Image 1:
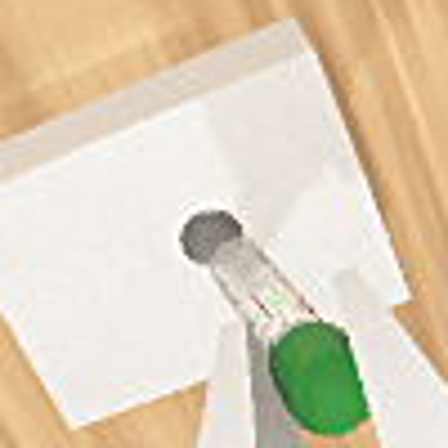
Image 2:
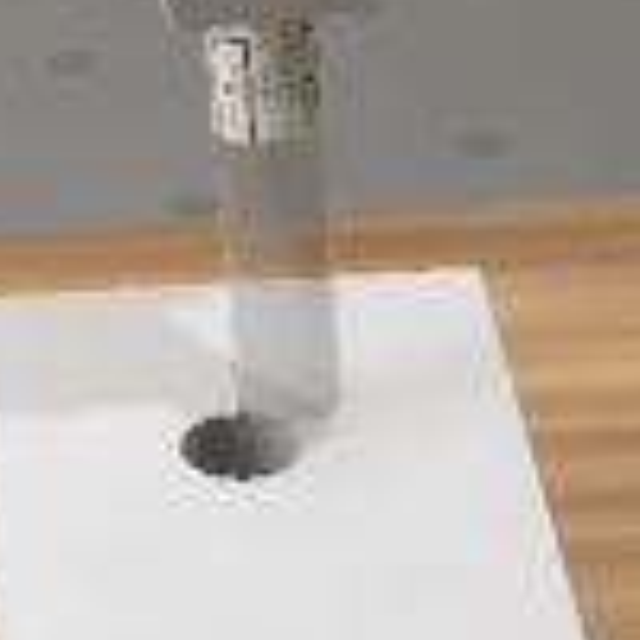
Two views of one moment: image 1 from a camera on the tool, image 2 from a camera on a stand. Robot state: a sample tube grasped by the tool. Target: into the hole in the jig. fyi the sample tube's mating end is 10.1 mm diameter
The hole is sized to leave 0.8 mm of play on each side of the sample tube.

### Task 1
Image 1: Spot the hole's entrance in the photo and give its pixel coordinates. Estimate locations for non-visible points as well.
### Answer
[212, 238]
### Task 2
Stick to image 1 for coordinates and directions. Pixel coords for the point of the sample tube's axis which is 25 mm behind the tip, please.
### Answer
[271, 308]
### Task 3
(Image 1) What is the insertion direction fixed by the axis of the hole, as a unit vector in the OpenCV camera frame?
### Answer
[-0.02, -0.43, 0.90]
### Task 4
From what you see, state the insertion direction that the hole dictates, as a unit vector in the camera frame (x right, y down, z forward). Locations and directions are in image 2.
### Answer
[-0.03, 0.89, 0.45]
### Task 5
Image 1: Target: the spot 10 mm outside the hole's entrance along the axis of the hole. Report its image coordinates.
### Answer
[214, 262]
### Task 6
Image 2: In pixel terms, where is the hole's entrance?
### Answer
[241, 446]
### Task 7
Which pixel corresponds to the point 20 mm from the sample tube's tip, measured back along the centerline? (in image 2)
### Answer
[274, 209]
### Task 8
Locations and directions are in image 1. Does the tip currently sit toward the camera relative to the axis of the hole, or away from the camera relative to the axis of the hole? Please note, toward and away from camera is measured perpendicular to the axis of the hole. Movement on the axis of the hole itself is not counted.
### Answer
away
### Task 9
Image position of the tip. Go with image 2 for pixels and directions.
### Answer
[290, 405]
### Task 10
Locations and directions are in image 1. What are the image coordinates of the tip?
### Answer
[235, 262]
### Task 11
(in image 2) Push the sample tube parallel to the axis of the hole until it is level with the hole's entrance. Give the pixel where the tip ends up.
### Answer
[290, 429]
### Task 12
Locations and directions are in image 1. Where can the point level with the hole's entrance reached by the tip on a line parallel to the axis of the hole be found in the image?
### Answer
[234, 256]
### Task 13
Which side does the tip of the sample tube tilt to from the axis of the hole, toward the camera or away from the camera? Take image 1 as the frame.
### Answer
away
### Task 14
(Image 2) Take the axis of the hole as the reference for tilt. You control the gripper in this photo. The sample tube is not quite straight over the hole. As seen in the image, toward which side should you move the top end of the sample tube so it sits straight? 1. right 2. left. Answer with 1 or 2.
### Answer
1
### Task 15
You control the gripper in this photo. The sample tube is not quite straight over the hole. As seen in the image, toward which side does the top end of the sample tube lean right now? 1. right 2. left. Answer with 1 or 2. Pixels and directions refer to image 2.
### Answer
2
